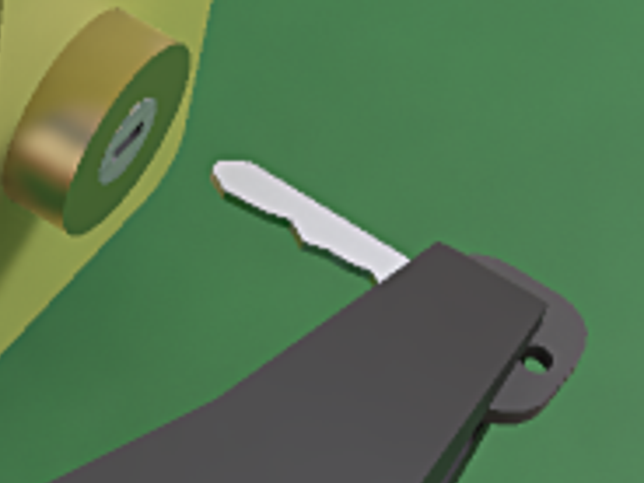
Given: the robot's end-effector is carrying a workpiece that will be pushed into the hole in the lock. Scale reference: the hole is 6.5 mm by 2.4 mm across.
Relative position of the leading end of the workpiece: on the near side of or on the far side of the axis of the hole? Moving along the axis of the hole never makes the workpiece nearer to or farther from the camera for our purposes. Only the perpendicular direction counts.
far side
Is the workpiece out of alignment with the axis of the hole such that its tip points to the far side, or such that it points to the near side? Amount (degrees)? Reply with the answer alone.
near side, 2°
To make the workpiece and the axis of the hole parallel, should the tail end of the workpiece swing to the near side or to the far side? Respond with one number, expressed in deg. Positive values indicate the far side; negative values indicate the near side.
-2
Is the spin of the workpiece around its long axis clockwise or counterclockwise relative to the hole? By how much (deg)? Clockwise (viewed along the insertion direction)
Hard to tell from this view: probably between 4° clockwise and 29° counterclockwise. I'd look again from closer, or from another side.
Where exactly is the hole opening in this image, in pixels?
(127, 141)
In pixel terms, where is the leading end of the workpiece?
(215, 169)
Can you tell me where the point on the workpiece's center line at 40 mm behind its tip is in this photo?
(494, 341)
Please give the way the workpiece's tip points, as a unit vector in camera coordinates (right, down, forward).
[-0.78, -0.54, 0.31]
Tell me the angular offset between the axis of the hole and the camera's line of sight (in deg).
73°
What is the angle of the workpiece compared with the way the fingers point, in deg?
90°
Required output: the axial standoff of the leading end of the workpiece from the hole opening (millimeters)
11 mm
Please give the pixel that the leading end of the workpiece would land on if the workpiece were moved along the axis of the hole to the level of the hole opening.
(143, 127)
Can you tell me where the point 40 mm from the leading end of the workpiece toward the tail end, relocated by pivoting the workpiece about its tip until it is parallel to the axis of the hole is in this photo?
(496, 334)
